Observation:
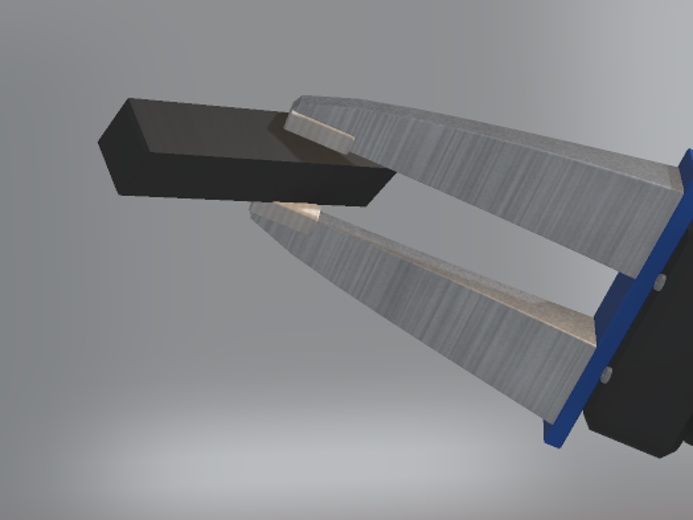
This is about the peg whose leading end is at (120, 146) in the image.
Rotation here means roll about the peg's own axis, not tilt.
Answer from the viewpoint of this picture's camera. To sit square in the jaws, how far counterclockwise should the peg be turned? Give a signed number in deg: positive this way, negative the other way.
19.5
